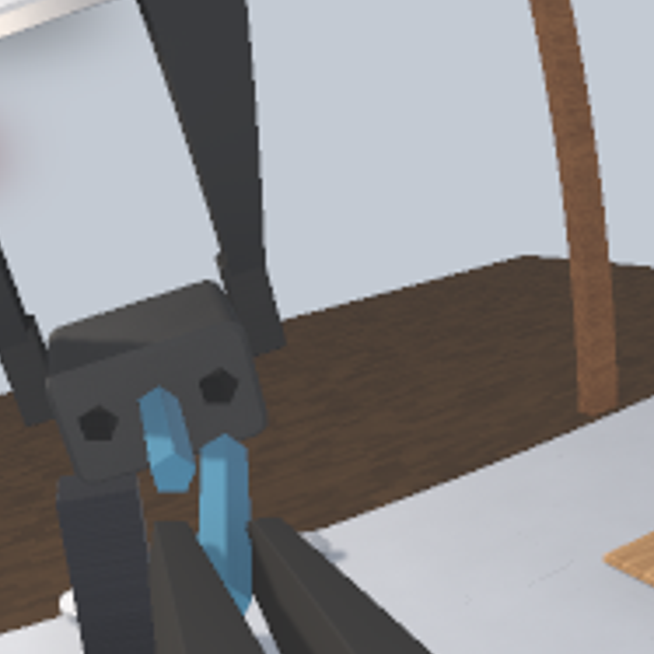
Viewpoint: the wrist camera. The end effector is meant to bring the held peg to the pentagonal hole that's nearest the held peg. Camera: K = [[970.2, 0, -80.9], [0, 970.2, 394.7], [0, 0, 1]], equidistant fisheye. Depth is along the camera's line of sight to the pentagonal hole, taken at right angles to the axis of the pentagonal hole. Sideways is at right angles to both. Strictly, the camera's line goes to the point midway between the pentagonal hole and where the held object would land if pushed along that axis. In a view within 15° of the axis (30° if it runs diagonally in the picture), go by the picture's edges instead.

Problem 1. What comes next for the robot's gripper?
Swing the held peg's rear end 8.4° to the right, pivoting on its leading end. Move the held peg 4 mm to the right and 1 mm toward the viewer. Then slide it straight in.
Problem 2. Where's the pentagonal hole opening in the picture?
[218, 387]
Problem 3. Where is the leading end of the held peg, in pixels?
[224, 454]
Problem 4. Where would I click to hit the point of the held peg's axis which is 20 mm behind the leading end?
[224, 507]
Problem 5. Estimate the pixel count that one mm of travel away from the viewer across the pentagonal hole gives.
4.0
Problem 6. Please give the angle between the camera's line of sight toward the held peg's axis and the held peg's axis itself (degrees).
28.7
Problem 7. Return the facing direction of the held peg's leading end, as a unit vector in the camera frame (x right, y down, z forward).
[0.27, -0.43, 0.86]
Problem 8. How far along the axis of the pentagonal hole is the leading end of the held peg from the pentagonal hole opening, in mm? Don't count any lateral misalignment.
29 mm
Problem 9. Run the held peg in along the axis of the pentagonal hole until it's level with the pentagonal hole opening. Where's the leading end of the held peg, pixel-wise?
[205, 398]
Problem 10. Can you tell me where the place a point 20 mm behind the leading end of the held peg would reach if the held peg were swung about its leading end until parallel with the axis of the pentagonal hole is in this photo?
[239, 503]
